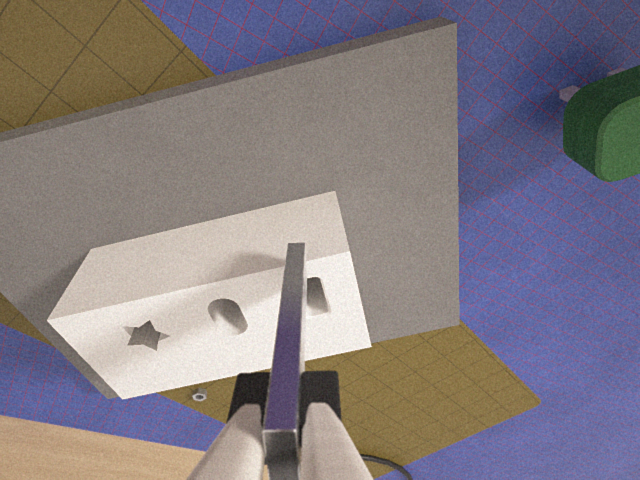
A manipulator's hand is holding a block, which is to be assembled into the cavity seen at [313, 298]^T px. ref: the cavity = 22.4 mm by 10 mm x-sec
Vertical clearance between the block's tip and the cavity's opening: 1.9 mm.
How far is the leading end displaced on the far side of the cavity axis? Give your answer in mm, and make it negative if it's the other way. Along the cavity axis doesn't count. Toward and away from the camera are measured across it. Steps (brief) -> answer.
Leading end at x=297, y=264, cavity at x=313, y=298
Gap along the axis ≈ 1.9 mm
Pushed straight in, it lands at x=297, y=261
Its miss has a component of 38.9 px nearer to the camera
Scale that way ≈ 1.83 px/mm
Offset = 38.9 / 1.83 = 21.3 mm
Final answer: -21.3
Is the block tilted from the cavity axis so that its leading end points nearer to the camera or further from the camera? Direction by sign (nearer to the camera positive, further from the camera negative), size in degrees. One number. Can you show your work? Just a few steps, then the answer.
If it were straight, the block would be seen about 40° from end-on
It's seen about 30° from end-on
Its back end leans 40 - 30 = 10° nearer to the camera, so its leading end points further from the camera
Final answer: -10
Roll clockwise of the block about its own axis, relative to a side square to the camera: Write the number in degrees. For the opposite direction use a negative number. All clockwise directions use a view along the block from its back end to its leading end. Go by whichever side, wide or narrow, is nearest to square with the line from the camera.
-7
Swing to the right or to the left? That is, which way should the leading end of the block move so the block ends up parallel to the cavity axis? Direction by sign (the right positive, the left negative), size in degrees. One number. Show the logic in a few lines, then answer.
Leading end at x=297, y=264
50 mm back along its center line: x=290, y=356
If it were straight, that would be at x=304, y=377
The difference has a component of 11.9 px to the left
At about 3.6 px/mm, that's 11.9 / 3.6 = 3.3 mm
Its back end leans asin(3.3 / 50) = 4° that way, so its leading end points to the right
Final answer: -4
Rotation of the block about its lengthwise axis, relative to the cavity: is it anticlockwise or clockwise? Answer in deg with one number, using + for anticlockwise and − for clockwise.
-12
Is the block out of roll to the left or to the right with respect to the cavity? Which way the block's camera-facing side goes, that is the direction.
Right
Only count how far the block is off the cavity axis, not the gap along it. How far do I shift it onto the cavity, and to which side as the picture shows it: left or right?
5.2 mm to the right
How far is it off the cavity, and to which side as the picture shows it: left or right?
5.2 mm to the left
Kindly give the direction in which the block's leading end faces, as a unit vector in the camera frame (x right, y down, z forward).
[-0.01, -0.45, 0.89]
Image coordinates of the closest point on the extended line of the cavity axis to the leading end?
x=313, y=302
